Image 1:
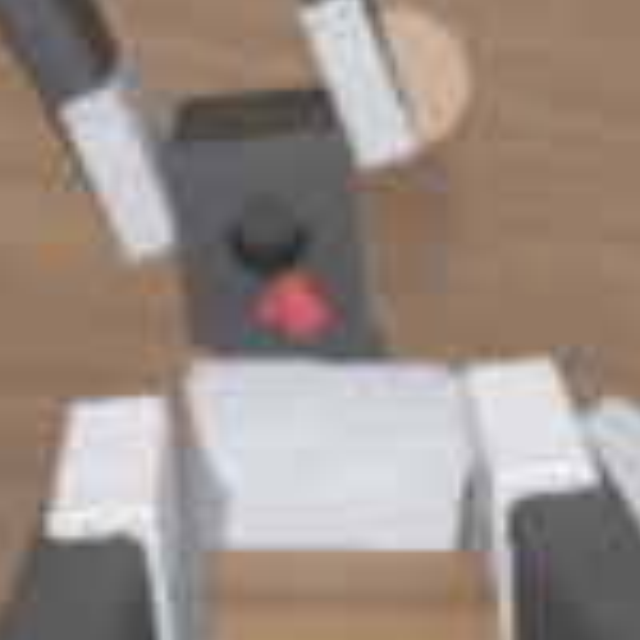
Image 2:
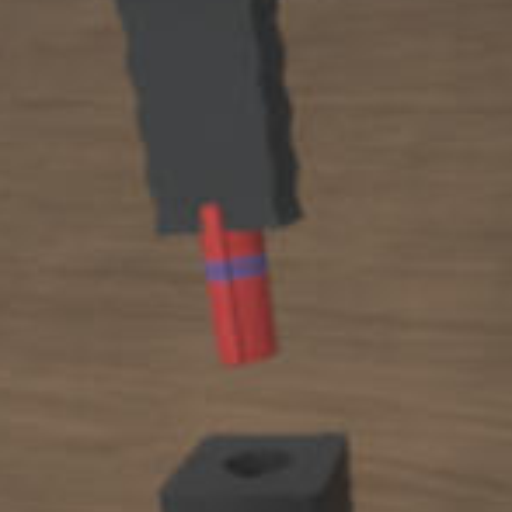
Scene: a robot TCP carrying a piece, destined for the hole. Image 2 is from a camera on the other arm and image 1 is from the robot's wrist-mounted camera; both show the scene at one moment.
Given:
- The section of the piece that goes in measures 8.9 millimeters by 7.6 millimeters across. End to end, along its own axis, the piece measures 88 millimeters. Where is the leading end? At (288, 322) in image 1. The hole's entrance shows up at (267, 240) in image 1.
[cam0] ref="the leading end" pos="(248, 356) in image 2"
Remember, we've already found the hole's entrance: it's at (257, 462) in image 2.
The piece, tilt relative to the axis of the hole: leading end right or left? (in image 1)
left
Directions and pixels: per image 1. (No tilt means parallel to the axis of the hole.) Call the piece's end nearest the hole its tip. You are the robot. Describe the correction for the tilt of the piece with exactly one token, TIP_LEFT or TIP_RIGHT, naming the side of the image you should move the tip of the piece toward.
TIP_RIGHT
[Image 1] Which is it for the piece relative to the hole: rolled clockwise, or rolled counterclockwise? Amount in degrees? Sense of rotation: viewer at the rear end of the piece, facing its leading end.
9° clockwise
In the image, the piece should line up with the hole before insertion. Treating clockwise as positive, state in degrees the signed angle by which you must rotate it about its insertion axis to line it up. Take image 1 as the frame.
-9°
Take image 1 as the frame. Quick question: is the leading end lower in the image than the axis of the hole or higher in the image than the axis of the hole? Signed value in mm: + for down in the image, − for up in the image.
6.2
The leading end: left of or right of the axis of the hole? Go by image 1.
right
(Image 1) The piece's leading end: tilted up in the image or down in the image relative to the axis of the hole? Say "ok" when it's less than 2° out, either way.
ok
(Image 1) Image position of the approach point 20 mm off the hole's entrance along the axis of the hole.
(268, 283)
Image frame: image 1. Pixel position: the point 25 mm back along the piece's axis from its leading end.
(301, 390)
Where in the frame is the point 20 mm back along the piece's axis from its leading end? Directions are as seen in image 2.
(225, 189)
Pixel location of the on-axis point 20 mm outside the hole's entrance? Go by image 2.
(240, 302)
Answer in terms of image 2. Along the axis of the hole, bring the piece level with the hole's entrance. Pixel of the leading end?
(258, 445)
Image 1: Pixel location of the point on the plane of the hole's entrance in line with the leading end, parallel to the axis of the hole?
(287, 294)
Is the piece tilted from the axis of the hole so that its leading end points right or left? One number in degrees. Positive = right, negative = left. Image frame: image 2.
2
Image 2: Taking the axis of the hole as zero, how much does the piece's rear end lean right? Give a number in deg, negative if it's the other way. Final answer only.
-2
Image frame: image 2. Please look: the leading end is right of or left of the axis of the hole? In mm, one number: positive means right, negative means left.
0.4
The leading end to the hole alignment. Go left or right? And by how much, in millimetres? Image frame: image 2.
0.4 mm left
